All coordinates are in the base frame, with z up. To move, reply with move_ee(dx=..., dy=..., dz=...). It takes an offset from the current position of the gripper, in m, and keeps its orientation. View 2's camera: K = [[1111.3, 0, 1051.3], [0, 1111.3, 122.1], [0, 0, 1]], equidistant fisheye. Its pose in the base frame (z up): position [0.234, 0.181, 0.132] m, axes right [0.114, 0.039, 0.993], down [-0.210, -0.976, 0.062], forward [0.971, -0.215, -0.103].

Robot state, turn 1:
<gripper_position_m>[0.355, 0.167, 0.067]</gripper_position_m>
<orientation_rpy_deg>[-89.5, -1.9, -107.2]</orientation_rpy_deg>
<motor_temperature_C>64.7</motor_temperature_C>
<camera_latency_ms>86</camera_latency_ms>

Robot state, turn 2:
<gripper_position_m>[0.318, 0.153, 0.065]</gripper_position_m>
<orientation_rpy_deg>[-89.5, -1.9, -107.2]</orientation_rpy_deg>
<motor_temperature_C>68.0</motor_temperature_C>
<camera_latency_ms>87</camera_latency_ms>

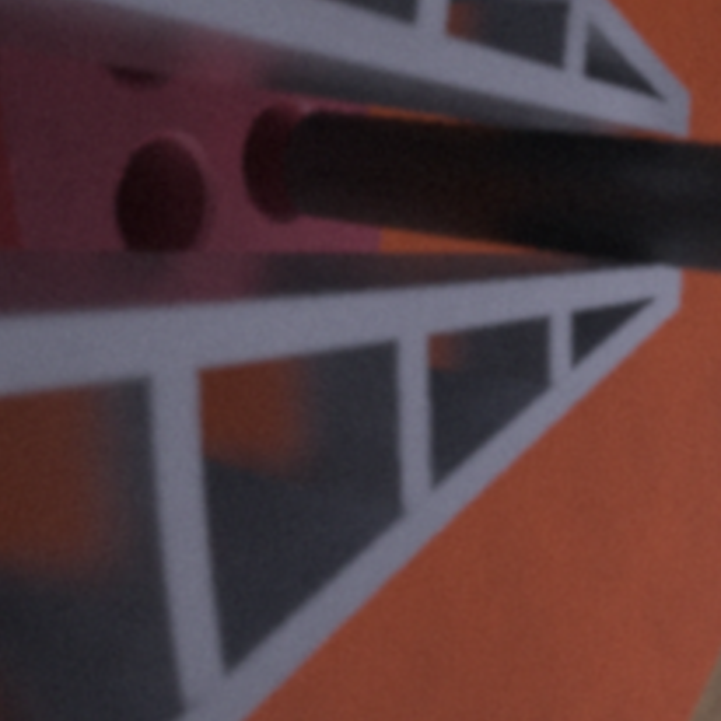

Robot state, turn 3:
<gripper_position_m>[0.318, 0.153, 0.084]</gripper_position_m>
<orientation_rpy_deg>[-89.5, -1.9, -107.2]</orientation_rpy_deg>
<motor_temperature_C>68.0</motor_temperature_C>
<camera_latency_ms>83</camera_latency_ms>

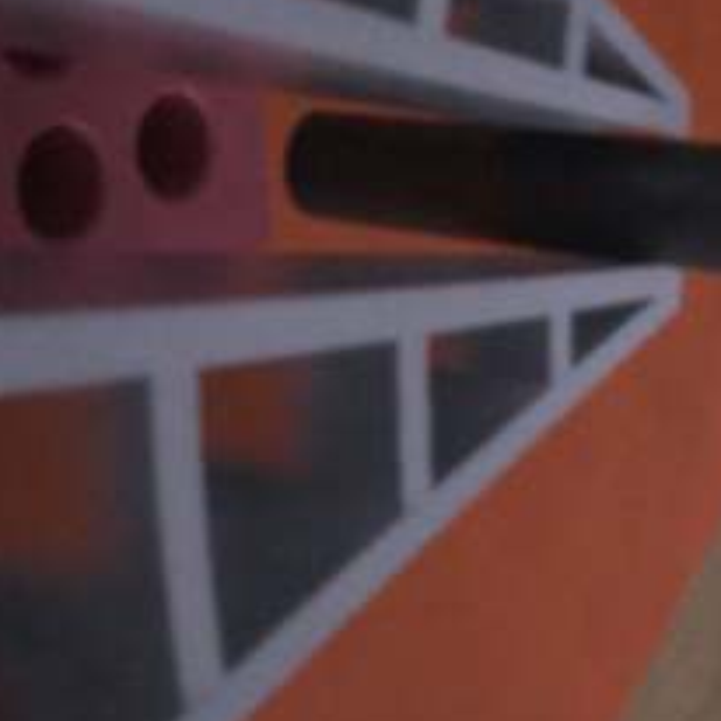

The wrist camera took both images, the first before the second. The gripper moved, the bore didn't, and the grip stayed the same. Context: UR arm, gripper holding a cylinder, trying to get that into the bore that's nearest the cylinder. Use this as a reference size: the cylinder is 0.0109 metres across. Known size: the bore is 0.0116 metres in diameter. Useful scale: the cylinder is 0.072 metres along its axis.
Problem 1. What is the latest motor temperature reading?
68.0 C
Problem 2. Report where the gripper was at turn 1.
[0.355, 0.167, 0.067]
